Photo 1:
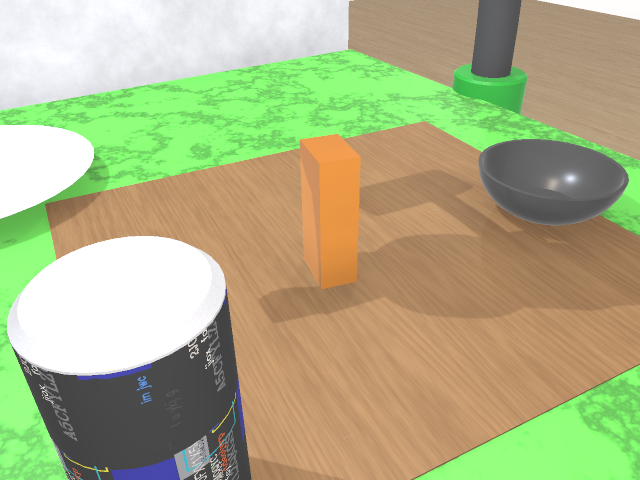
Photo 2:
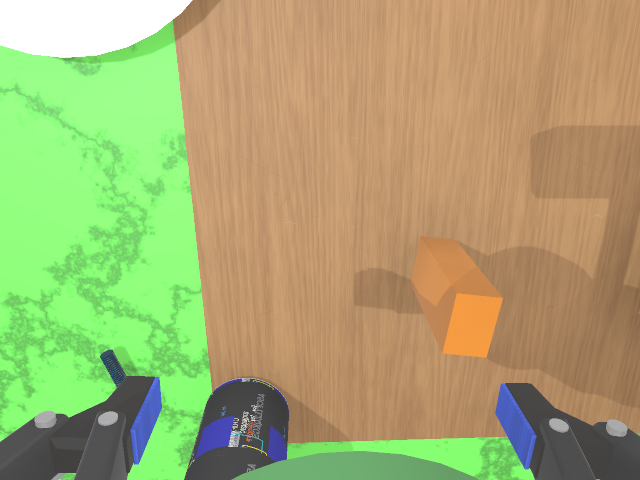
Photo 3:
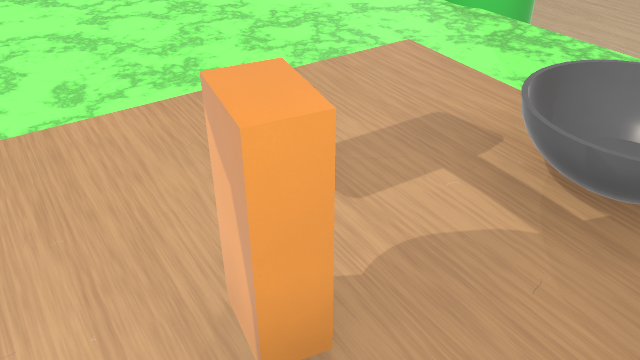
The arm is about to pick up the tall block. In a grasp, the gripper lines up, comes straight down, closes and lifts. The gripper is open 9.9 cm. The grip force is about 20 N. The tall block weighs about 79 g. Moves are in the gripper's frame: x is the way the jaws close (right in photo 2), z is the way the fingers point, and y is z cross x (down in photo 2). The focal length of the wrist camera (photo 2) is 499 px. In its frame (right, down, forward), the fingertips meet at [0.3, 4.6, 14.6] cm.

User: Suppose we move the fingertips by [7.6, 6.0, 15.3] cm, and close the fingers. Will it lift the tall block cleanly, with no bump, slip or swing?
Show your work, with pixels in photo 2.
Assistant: Open fingertips: [358, 320] and [513, 323]
Their height above the table: 5.4 cm
Way in: clear.
The fingers overlap it by 3.7 cm from their tips.
Width at the pads: 2.8 cm
Once gripped, the pads press on it about 5° from head-on.
Weight: about 79 g
Center of mass: [449, 289], 1.8 cm horizontally from the middle of where it's gripped
The pads can hold that.
Answer: Yes

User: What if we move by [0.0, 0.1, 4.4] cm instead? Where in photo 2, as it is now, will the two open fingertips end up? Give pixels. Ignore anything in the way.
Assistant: [193, 319] and [455, 325]

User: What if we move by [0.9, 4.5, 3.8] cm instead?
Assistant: [218, 426] and [467, 429]

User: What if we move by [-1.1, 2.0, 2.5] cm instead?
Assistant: [151, 395] and [431, 400]

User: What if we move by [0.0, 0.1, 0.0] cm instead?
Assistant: [161, 393] and [497, 399]
